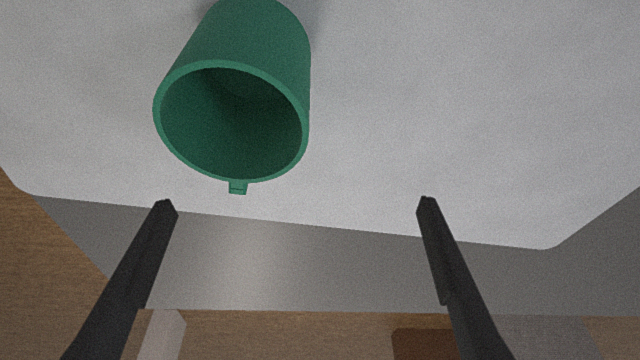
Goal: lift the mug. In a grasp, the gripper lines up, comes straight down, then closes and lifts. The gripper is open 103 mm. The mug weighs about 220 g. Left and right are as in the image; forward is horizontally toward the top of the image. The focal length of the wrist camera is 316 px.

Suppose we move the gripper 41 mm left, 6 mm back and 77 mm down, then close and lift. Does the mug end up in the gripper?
Yes.

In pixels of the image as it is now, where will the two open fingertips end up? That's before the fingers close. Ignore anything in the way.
[148, 112] and [319, 110]

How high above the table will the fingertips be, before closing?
59 mm

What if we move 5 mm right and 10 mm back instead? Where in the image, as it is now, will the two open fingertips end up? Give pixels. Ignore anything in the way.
[193, 220] and [423, 217]

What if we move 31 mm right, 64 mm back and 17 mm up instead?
[263, 305] and [456, 303]

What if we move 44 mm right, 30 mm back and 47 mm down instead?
[289, 175] and [461, 173]

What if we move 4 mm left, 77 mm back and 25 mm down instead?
[219, 250] and [376, 248]

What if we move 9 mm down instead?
[180, 191] and [413, 188]

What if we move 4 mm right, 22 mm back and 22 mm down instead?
[209, 199] and [406, 197]

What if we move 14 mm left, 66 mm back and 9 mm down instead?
[192, 263] and [365, 261]

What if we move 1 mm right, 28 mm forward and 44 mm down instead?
[185, 91] and [412, 89]
